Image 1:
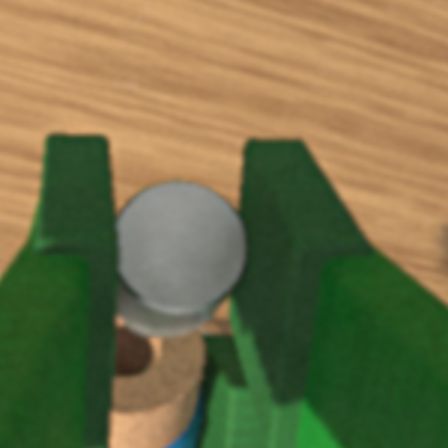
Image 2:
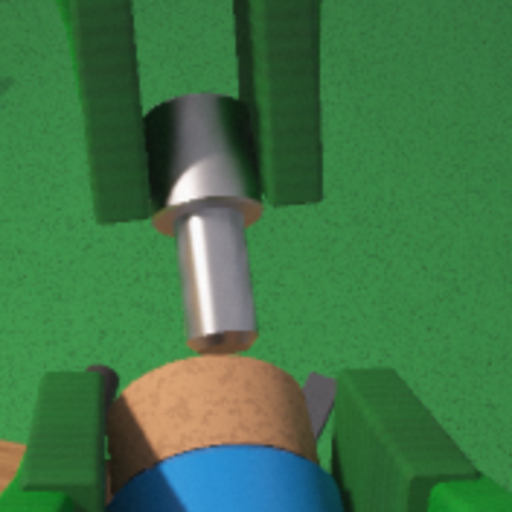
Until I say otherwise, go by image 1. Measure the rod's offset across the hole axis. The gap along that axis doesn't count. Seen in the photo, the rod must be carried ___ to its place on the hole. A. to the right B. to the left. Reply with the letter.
B

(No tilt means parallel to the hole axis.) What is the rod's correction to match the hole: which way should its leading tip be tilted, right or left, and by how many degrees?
Right, 3 degrees

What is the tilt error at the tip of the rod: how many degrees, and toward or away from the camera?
27° away from the camera

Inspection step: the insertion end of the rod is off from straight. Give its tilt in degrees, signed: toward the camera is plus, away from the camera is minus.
-27°

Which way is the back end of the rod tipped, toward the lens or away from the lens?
Toward the lens
